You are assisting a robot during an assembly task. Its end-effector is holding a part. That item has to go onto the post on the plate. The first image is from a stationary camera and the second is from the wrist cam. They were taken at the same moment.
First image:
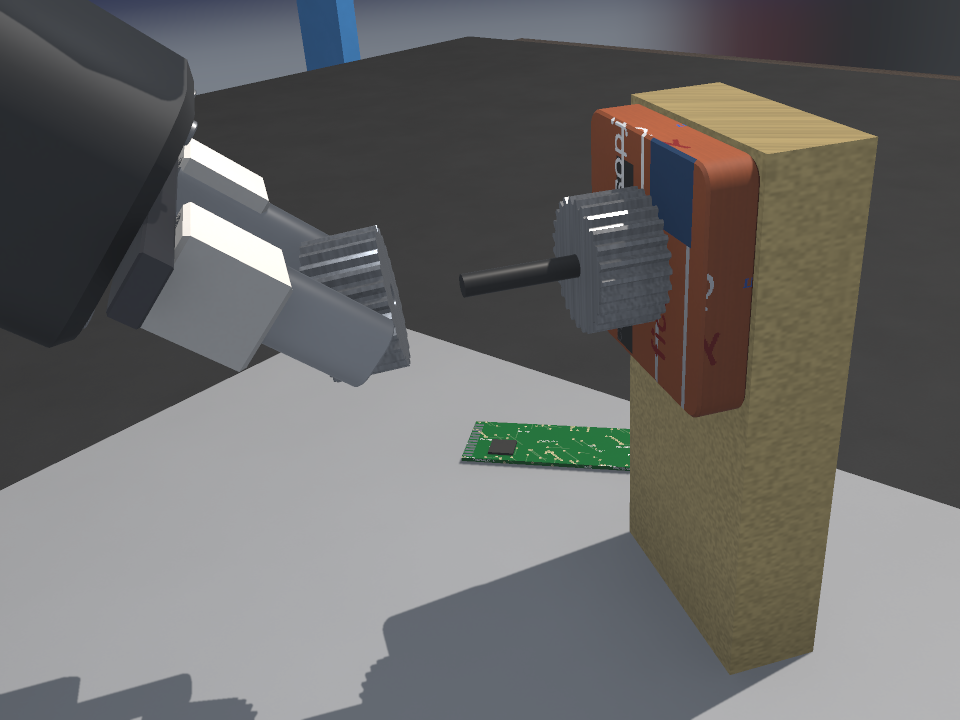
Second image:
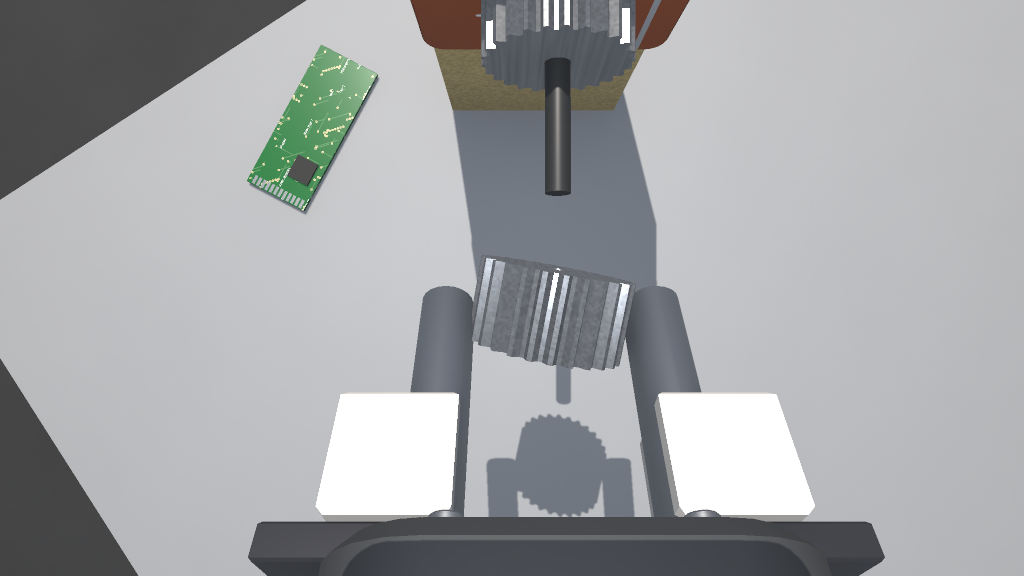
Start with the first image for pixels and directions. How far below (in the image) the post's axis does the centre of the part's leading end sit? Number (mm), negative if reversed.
-1

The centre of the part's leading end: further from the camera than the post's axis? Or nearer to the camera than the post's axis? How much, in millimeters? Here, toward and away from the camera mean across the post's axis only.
0 mm

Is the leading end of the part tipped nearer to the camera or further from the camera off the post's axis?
Nearer

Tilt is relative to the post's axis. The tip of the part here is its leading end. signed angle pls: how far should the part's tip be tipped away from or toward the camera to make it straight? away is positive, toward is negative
+12.6°

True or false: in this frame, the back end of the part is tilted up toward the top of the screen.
False

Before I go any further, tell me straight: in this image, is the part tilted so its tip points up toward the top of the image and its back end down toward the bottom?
Yes
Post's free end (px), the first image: [462, 285]
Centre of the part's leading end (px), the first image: [393, 295]
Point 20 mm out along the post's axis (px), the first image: [379, 300]
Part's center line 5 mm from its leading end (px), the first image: [372, 300]
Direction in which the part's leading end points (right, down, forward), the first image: [0.97, -0.22, -0.01]
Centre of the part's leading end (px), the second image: [558, 269]
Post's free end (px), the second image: [558, 193]
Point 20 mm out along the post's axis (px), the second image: [558, 285]
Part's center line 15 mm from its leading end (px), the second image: [545, 336]
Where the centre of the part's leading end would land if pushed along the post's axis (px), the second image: [558, 192]
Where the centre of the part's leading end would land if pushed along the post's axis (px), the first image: [462, 283]
